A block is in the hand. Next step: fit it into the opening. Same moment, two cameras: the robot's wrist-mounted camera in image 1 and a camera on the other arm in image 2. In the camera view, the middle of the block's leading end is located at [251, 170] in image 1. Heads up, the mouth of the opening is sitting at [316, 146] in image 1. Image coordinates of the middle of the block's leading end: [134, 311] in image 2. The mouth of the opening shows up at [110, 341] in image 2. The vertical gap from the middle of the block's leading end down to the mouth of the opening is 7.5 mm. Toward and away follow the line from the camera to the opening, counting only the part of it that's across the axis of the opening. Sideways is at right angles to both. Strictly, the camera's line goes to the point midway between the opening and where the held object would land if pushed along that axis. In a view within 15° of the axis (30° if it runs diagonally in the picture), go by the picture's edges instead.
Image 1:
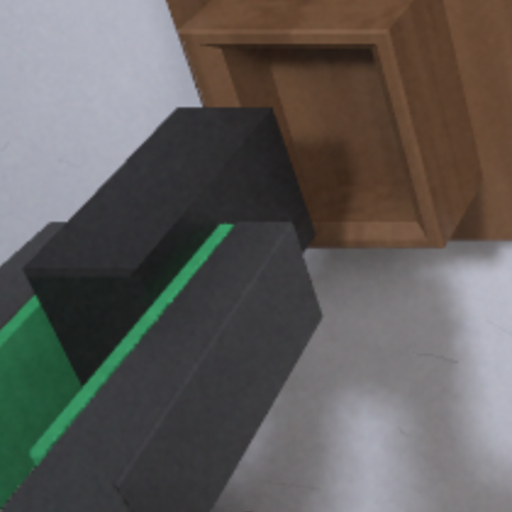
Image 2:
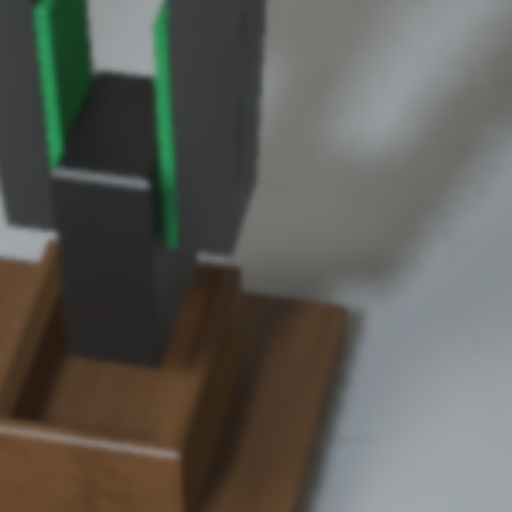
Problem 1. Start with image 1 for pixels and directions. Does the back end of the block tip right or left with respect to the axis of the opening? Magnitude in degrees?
right, 1°
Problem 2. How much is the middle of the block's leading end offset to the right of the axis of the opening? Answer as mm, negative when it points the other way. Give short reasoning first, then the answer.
Leading end at [251, 170], opening at [316, 146]
Gap along the axis ≈ 7.5 mm
Pushed straight in, it lands at [282, 134]
Its miss has a component of 34.5 px left
Scale that way ≈ 8.54 px/mm
Offset = 34.5 / 8.54 = 4.0 mm
=> -4.0
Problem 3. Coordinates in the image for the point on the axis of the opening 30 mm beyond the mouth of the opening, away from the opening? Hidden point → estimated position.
[181, 314]
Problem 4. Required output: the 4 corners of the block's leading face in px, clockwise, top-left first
[185, 108], [271, 108], [312, 228], [232, 228]
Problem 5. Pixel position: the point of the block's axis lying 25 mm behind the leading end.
[127, 324]
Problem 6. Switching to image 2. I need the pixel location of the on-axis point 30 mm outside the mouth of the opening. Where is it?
[93, 151]
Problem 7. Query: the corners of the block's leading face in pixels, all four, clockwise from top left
[113, 256], [193, 268], [156, 369], [73, 357]
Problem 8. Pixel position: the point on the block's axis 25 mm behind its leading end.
[123, 143]
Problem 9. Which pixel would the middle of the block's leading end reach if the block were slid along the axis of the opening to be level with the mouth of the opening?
[138, 356]
